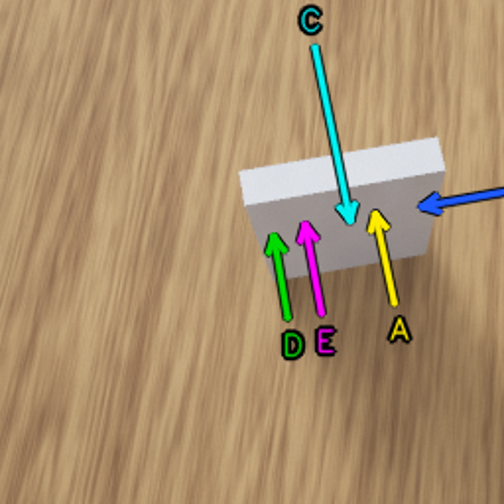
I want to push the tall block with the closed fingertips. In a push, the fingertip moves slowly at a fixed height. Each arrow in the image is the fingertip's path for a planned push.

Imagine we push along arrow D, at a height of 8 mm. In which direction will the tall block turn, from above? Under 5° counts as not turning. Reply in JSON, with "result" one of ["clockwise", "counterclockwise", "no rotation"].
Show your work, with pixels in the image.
The push goes from [287, 318] to [273, 236].
In the image, it goes mostly up.
The center of mass is at [344, 218]. Projected to the push's height, it's at [346, 247].
The push's line passes left of the center of mass.
Pushing up, left of the center of mass, turns it clockwise.
Answer: {"result": "clockwise"}
